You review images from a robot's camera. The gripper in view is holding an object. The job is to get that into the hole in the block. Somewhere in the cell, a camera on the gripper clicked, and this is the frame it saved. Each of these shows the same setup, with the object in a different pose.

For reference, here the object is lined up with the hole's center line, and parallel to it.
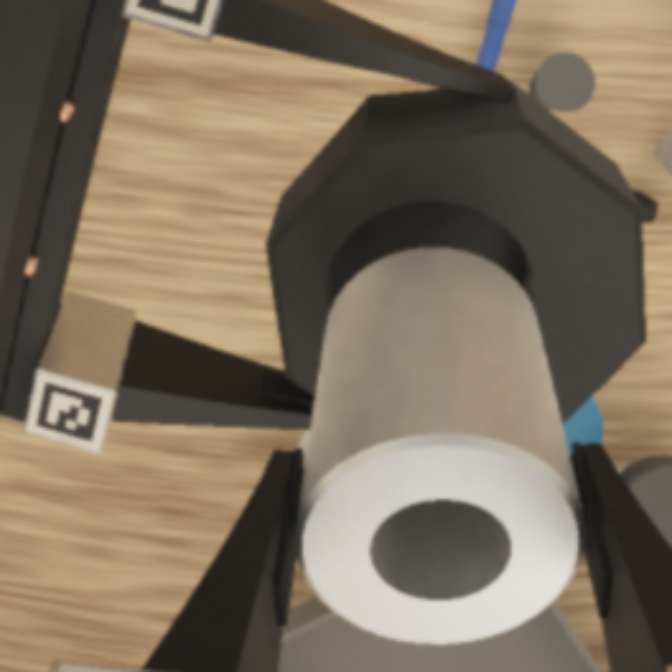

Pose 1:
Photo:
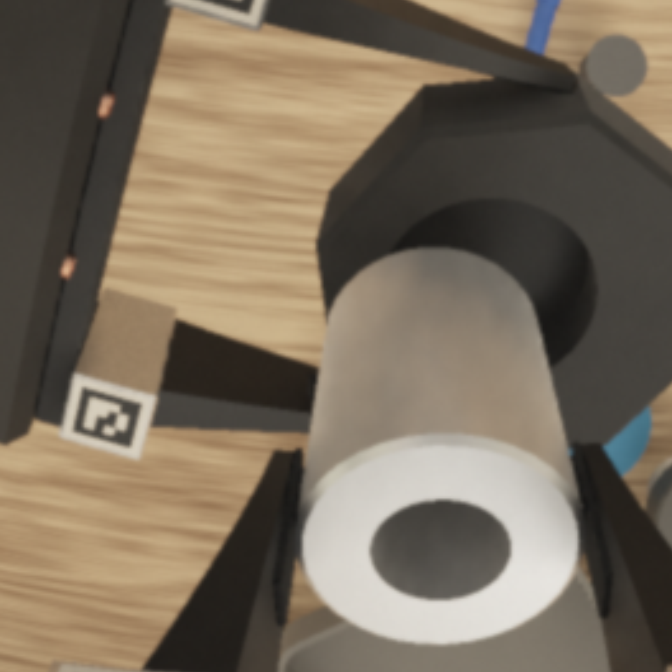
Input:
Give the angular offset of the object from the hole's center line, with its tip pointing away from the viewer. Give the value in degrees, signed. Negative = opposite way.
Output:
+1

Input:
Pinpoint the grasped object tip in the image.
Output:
x=432, y=341

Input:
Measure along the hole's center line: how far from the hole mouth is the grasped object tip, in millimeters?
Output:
9.6 mm
